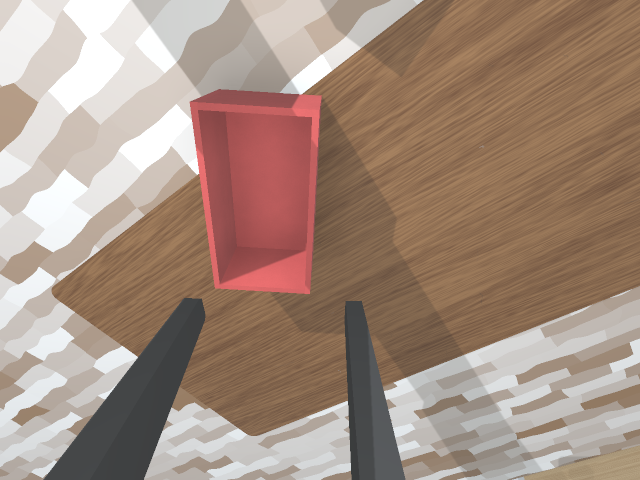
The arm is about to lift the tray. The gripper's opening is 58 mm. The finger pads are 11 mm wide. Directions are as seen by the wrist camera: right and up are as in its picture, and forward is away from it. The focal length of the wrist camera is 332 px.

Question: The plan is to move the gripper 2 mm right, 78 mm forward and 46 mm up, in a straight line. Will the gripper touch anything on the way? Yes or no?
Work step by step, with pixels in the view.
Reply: Path of the gripper's tip: (274, 308) to (294, 211)
Height above the table: 147 mm to 57 mm
Nothing is in the way.
Answer: No

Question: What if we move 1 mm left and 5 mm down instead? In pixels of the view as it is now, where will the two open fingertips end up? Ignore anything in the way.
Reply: (202, 319) and (343, 321)

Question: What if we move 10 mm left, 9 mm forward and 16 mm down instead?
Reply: (189, 338) and (321, 340)
